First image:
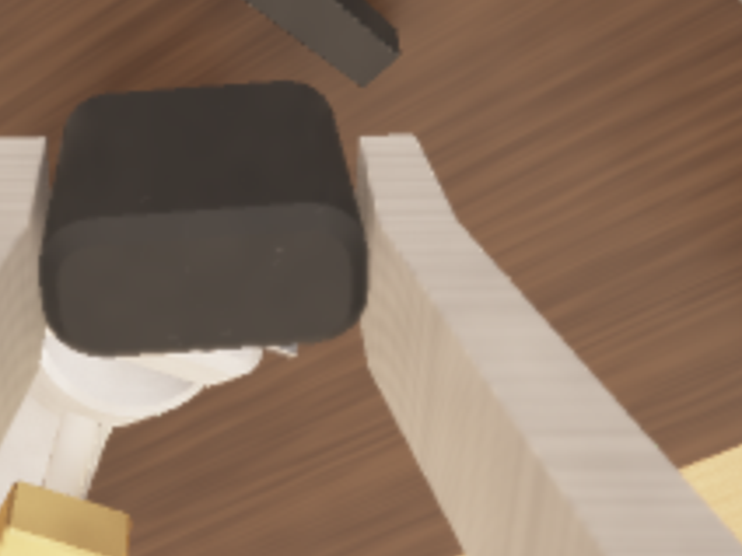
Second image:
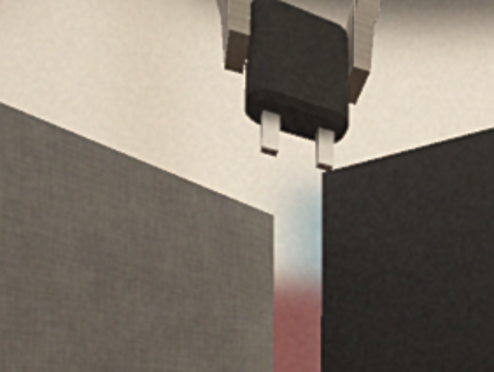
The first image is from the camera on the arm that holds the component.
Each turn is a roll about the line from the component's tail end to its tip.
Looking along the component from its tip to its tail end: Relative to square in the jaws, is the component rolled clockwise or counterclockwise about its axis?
clockwise
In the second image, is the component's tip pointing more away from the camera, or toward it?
toward
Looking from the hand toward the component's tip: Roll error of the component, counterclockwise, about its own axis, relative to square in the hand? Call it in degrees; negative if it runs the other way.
4
